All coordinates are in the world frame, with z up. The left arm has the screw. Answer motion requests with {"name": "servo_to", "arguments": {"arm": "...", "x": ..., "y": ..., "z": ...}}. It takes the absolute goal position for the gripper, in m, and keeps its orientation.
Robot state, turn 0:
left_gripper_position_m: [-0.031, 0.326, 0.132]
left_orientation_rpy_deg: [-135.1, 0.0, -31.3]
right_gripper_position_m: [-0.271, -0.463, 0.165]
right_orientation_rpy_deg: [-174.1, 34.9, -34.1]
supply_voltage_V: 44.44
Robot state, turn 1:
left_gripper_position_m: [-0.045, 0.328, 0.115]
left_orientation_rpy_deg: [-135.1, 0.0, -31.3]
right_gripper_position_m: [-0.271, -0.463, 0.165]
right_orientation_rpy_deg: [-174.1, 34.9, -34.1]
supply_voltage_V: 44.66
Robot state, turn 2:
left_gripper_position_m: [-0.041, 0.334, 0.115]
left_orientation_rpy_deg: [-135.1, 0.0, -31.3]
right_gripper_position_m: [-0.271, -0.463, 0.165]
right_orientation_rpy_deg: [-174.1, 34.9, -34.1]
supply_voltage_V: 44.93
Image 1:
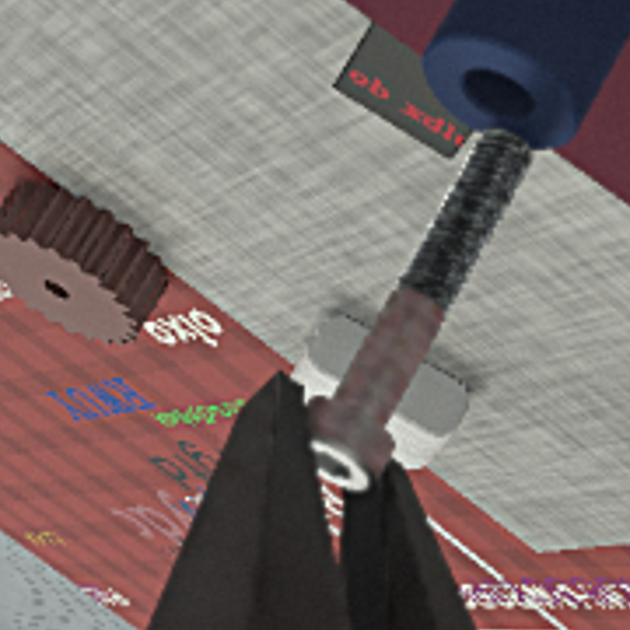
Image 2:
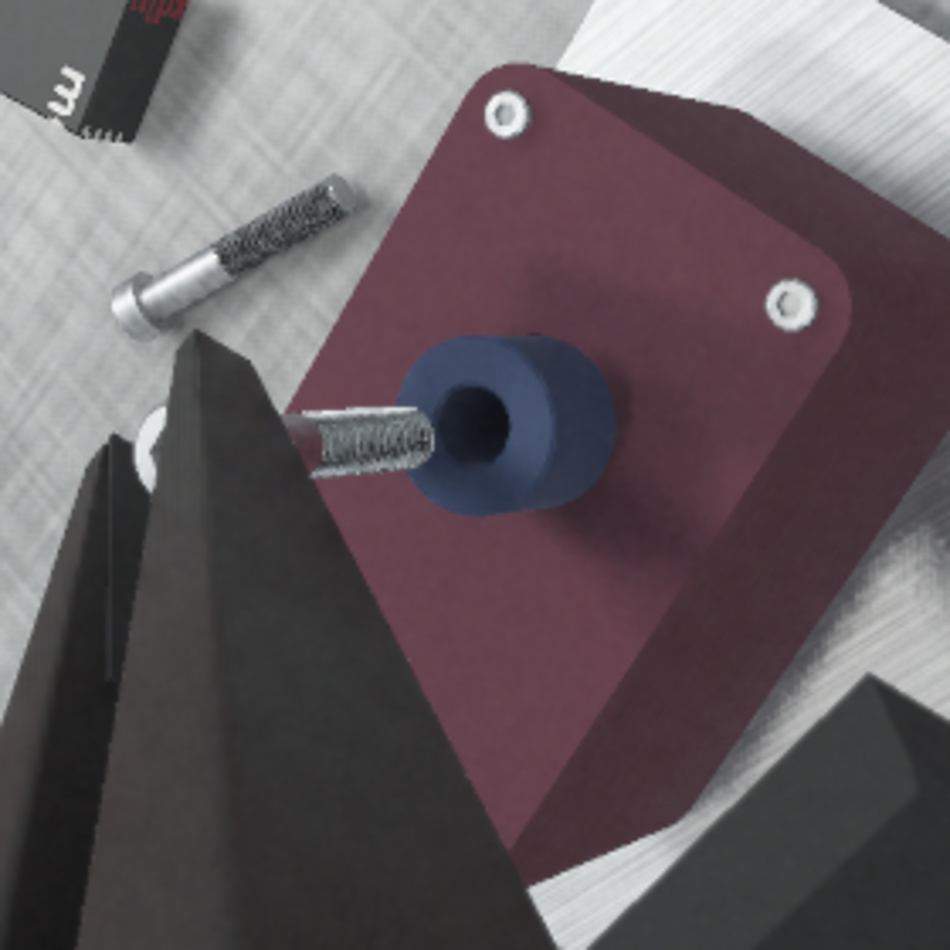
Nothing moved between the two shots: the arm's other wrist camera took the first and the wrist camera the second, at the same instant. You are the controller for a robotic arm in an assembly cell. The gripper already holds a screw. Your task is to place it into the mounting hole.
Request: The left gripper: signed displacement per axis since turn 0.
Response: [-0.010, 0.008, -0.017]
